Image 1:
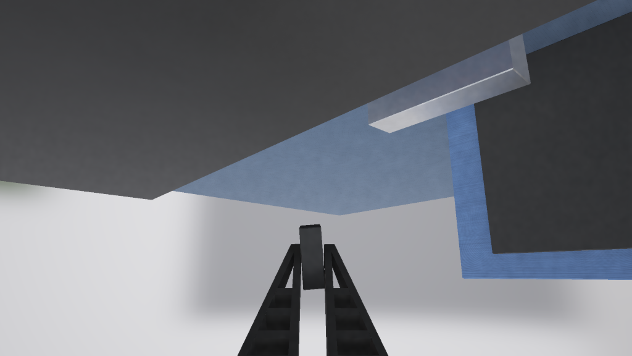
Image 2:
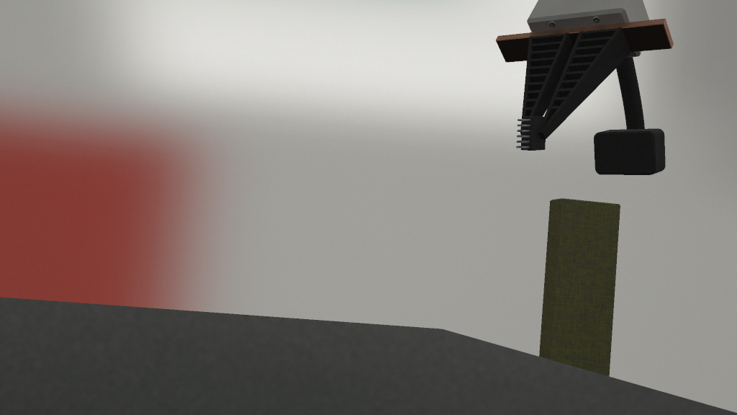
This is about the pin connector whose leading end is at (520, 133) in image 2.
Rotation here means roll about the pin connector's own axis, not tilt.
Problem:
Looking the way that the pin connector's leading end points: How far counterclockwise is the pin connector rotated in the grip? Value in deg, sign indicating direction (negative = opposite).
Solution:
4.3
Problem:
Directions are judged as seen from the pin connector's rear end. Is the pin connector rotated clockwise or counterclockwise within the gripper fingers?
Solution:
counterclockwise
